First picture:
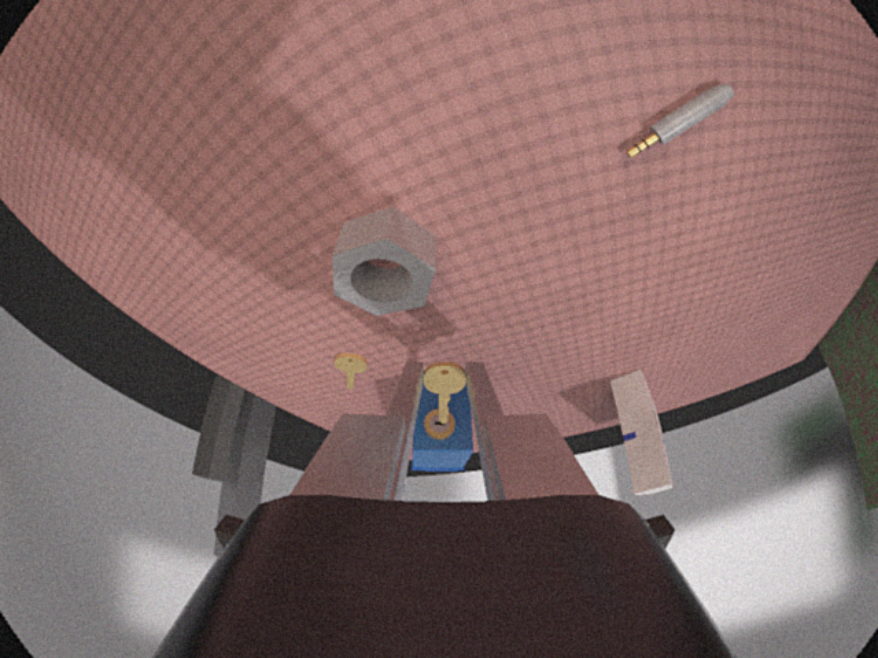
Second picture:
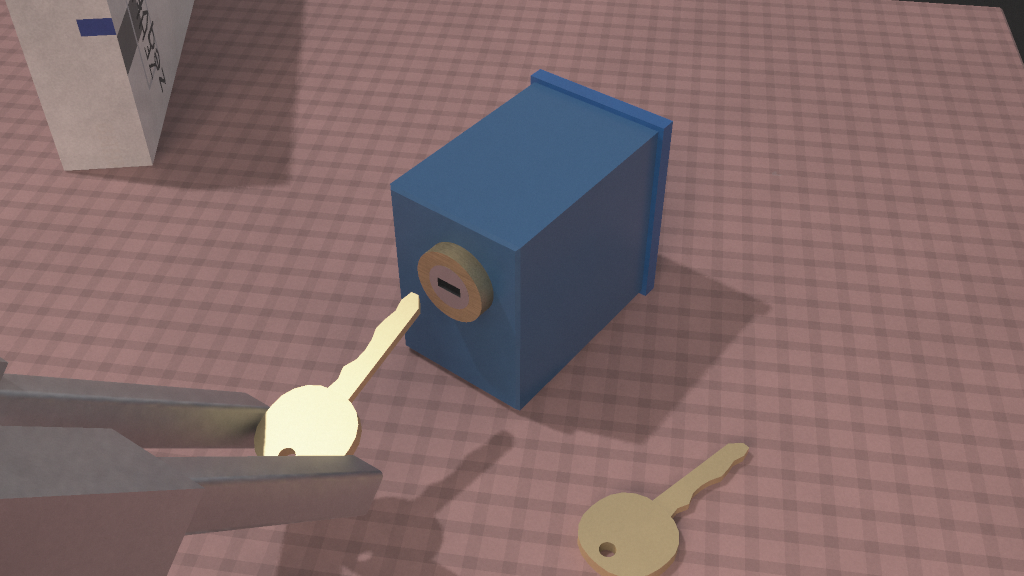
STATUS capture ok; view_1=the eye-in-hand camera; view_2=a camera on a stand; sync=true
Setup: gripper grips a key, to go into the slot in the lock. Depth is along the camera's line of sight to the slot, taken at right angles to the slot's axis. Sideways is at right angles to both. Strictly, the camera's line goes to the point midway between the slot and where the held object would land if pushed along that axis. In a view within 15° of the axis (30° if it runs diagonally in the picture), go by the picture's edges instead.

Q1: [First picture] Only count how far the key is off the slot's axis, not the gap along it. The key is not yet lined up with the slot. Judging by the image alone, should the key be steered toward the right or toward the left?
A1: Toward the left

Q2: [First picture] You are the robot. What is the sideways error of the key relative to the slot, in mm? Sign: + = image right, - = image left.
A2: +3.0 mm

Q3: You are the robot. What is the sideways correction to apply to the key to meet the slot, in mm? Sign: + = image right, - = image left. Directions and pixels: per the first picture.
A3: -3.0 mm

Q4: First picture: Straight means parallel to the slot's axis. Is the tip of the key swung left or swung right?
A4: It's swung right.

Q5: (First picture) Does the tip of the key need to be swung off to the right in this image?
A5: No.

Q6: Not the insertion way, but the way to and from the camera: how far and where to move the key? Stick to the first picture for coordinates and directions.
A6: 1.7 mm farther from the camera

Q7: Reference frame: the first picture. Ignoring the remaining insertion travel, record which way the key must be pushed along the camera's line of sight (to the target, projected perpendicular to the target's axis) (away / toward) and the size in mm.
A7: Away, 1.7 mm

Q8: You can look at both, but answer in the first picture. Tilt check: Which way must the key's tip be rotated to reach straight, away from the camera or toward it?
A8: The tip must be rotated 14° away from the camera.

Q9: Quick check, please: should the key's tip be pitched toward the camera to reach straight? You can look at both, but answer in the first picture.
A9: No
